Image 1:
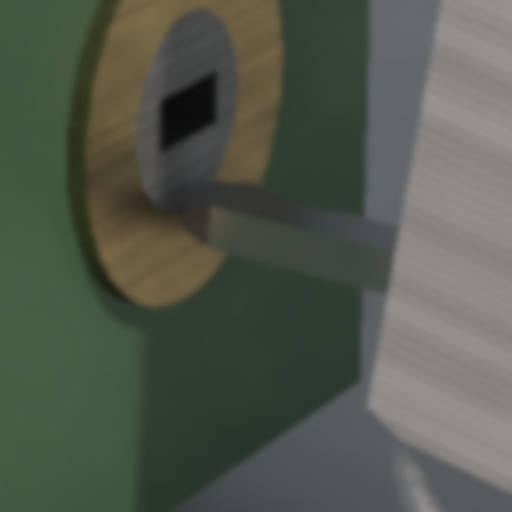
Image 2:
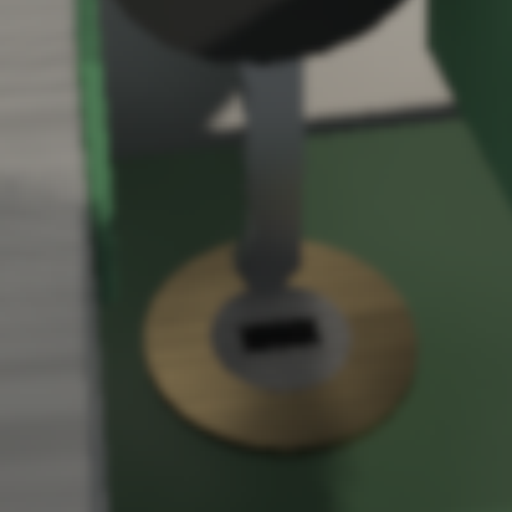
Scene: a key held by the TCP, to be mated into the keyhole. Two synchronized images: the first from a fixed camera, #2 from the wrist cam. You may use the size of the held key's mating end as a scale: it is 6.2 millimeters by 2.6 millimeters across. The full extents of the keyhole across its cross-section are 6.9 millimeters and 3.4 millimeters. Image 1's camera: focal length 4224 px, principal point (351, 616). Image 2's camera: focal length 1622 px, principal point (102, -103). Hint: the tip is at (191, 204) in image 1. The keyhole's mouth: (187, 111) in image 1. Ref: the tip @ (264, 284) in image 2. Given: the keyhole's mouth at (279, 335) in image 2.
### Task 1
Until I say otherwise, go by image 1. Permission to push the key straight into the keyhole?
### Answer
No. Tilt the key's rear end 2.7° toward the top of the picture, pivoting on its tip. Turn it 3.4° counterclockwise, as seen from its rear end. Move the key 5.4 mm toward the top of the picture and 2.3 mm to the near side. Then push it straight in.
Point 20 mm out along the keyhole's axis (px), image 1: (490, 168)
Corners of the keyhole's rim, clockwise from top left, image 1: (158, 99), (216, 69), (215, 122), (158, 154)
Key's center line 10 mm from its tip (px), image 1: (337, 241)
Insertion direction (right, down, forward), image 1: [-0.89, -0.21, 0.41]
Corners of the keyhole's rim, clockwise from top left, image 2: (237, 325), (314, 316), (323, 345), (244, 355)
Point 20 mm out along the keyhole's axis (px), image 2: (281, 162)
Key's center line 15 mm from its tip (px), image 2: (265, 154)
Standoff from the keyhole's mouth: 0.2 mm
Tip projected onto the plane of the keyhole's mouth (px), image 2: (264, 286)
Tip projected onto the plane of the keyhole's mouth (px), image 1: (188, 203)
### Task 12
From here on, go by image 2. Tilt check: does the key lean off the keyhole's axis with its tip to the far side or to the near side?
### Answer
Near side
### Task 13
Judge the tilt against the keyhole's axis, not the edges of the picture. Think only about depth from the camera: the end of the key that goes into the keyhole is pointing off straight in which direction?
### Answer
Toward the camera
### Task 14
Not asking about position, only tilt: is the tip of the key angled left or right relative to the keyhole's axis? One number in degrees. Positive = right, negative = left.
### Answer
-0.1
